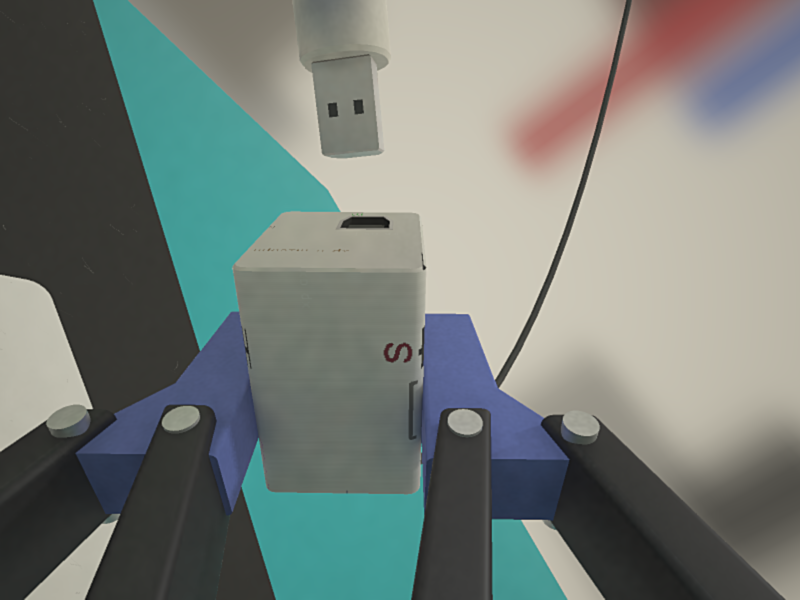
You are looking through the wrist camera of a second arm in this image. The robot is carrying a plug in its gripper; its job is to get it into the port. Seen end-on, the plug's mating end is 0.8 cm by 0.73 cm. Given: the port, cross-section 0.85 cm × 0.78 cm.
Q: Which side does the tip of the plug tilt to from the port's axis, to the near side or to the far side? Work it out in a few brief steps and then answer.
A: If it were straight, the plug would be seen about 82° from end-on
It's seen about 95° from end-on
Its back end leans 95 - 82 = 13° to the far side, so its tip points to the near side
So: near side

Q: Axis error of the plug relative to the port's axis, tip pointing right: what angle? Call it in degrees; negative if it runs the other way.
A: 4

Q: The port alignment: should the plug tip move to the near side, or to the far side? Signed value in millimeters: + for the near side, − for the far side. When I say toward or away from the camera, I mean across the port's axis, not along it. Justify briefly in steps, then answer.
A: Tip at [356, 155], port at [366, 222]
Gap along the axis ≈ 13.5 mm
Pushed straight in, it lands at [359, 245]
Its miss has a component of 22.3 px to the near side
Scale that way ≈ 1.75 px/mm
Offset = 22.3 / 1.75 = 12.7 mm
So: -12.7

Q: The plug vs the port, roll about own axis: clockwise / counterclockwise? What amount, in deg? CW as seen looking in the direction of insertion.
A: clockwise, 6 degrees

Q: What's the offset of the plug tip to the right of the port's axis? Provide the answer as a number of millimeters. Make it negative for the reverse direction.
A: -1.3

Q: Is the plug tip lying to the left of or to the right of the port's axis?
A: left

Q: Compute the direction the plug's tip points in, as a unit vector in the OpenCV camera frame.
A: [0.09, 0.97, 0.21]

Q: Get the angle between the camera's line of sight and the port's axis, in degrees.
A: 74 degrees

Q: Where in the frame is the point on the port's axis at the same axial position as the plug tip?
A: [364, 143]

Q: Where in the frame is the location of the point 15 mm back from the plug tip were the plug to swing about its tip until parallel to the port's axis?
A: [352, 35]
